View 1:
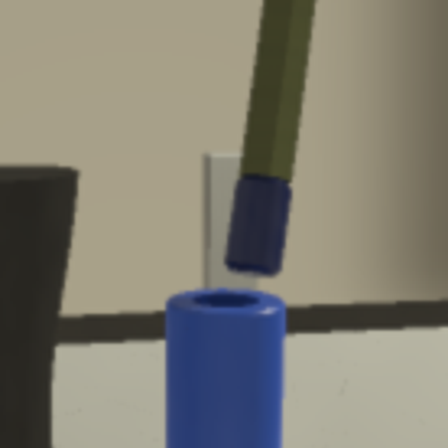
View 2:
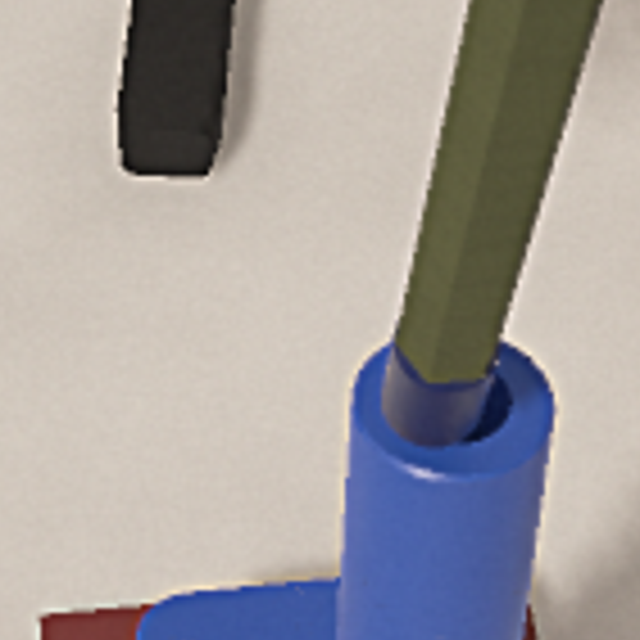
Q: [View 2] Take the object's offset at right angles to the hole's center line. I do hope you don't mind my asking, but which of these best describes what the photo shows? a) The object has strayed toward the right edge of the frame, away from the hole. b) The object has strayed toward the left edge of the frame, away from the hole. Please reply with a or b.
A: b
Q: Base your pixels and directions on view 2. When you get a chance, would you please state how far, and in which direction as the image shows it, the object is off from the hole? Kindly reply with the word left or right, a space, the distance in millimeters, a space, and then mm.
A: left 1.8 mm
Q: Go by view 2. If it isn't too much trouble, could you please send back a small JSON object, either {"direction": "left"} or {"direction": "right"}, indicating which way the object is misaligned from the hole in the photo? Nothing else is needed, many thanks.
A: {"direction": "left"}
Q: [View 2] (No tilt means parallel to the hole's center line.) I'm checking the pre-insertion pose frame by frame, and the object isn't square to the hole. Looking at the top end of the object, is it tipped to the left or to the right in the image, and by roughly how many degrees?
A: To the right, about 4°
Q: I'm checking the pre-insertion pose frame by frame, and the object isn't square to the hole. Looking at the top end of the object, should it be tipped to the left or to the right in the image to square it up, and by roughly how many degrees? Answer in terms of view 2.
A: To the left, about 4°
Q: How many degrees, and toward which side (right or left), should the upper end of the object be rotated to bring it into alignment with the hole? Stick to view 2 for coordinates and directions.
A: 4° to the left
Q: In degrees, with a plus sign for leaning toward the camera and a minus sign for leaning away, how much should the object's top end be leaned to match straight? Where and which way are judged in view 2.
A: -18°
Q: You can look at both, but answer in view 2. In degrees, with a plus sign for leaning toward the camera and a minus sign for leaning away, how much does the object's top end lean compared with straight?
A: +18°
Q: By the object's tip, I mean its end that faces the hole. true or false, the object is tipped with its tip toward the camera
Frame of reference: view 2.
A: false
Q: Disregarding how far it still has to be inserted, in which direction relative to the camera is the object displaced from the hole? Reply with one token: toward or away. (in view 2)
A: toward
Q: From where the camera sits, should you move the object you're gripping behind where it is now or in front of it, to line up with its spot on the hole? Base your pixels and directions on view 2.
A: Behind
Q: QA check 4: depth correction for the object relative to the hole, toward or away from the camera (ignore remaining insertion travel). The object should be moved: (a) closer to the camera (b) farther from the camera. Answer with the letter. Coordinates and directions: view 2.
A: b
